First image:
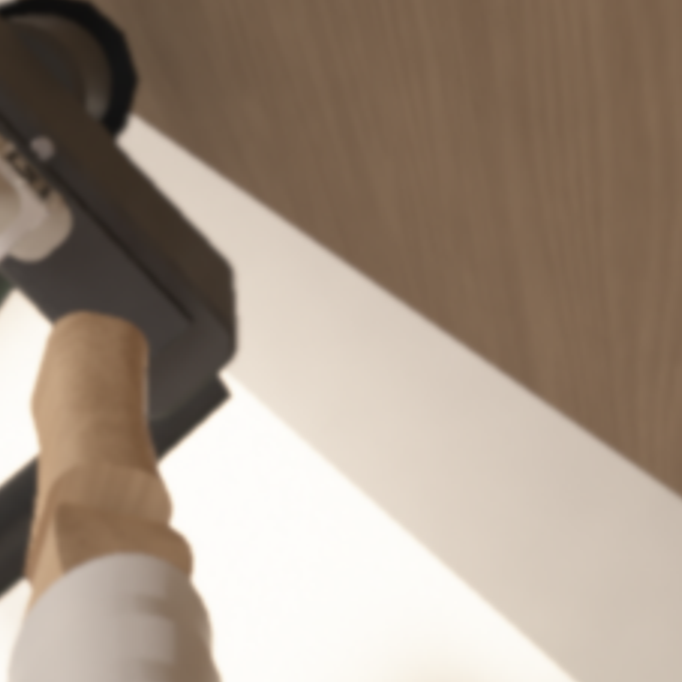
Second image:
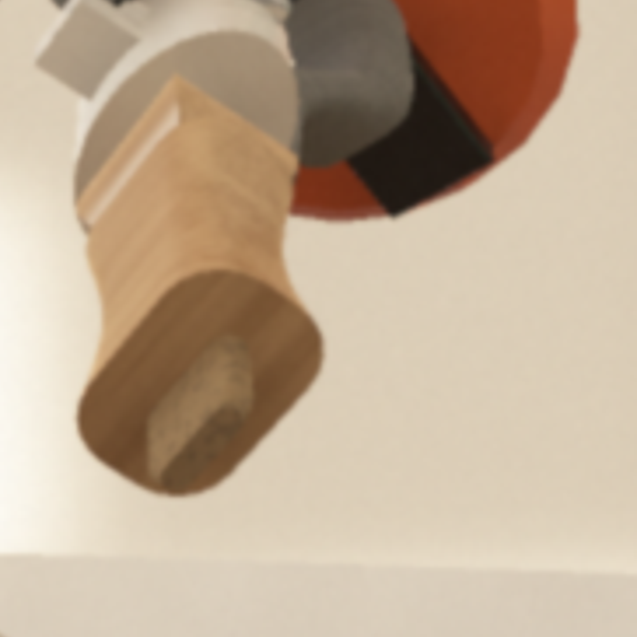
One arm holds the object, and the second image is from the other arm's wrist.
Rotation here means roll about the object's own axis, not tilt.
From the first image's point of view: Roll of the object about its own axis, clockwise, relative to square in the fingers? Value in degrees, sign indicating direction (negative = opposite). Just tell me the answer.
16
